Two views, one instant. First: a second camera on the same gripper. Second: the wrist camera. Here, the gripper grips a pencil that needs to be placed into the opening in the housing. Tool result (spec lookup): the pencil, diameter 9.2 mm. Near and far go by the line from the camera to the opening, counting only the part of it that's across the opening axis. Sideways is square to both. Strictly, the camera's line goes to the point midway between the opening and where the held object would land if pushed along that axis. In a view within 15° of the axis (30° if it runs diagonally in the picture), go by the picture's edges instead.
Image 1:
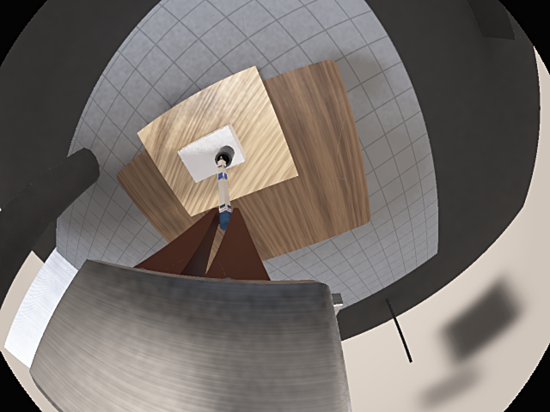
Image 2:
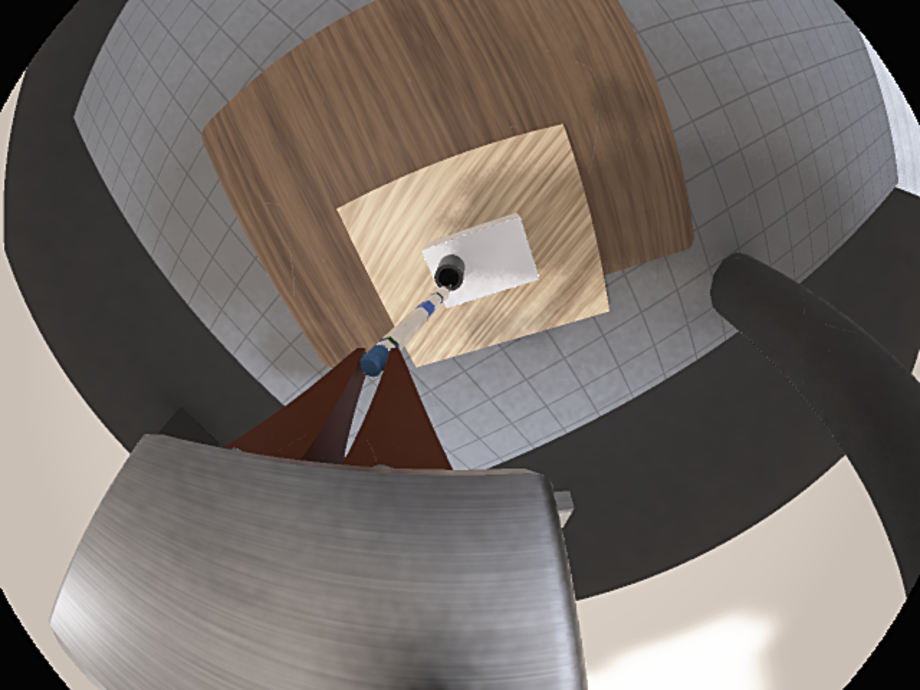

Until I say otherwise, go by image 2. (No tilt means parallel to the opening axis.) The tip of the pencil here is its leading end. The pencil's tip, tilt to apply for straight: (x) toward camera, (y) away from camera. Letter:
x
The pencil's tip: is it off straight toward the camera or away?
Away, by 2°.
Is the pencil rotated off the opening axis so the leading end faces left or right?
right
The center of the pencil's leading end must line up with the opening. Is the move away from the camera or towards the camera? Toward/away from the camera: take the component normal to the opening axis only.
towards
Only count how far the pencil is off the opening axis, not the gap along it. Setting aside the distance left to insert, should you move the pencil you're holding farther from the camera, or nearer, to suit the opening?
Nearer
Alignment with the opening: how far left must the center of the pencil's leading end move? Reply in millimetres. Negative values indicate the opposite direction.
2.3
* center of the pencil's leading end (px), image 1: [221, 157]
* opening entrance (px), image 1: [223, 159]
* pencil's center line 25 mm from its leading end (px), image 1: [221, 166]
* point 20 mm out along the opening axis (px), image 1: [220, 166]
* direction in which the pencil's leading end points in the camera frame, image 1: [-0.25, -0.61, 0.75]
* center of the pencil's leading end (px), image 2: [450, 285]
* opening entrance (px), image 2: [448, 278]
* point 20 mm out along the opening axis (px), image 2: [446, 288]
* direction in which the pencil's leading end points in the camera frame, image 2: [0.25, -0.44, 0.86]
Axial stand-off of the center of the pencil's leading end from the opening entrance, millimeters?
Unclear at this size: about 0 to 12 mm. A closer look would help.
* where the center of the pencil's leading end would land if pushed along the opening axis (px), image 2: [450, 284]
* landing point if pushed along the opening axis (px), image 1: [221, 156]
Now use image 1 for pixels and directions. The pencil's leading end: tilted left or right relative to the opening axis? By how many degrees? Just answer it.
12 degrees left
